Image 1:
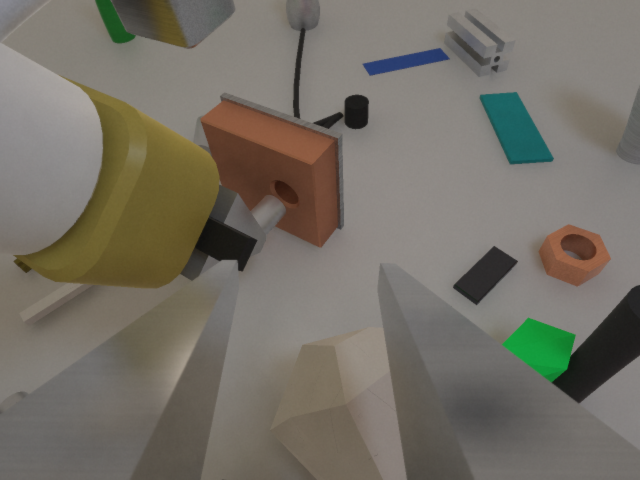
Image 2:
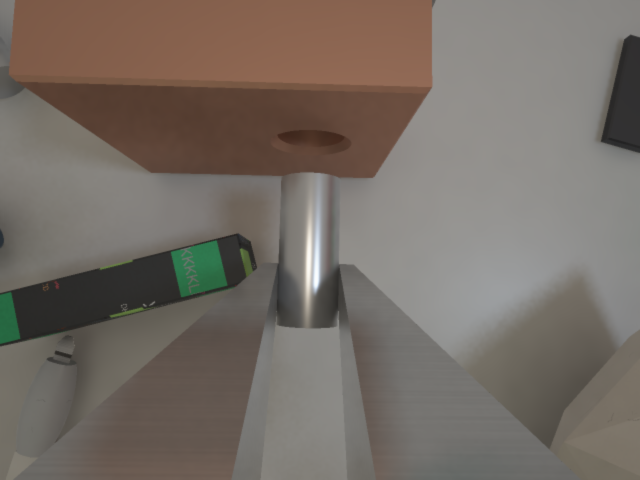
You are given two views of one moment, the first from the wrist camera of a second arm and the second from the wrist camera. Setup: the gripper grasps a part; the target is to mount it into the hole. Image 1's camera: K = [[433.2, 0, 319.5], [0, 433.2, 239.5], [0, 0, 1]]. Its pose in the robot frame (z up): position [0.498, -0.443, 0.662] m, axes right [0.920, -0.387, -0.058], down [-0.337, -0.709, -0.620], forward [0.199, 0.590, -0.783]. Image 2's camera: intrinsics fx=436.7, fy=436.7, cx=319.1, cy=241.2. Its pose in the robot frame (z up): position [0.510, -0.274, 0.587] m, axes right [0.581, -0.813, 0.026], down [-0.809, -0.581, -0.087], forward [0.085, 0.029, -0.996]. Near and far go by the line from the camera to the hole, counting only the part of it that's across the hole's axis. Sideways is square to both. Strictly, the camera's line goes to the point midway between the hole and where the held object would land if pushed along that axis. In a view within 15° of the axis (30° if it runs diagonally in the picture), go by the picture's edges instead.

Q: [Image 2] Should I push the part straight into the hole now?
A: Yes. It's lined up and straight, so push it straight in.
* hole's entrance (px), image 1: [284, 194]
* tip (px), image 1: [275, 205]
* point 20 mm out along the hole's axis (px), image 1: [265, 215]
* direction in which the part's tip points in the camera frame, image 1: [0.55, -0.68, 0.50]
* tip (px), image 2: [311, 179]
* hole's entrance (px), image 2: [310, 143]
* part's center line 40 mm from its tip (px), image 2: [307, 323]
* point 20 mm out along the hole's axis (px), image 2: [309, 213]
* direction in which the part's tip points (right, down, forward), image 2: [0.03, -1.00, 0.09]
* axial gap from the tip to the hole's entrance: 10.3 mm
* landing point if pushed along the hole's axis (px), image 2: [311, 144]
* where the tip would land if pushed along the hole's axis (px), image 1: [284, 194]
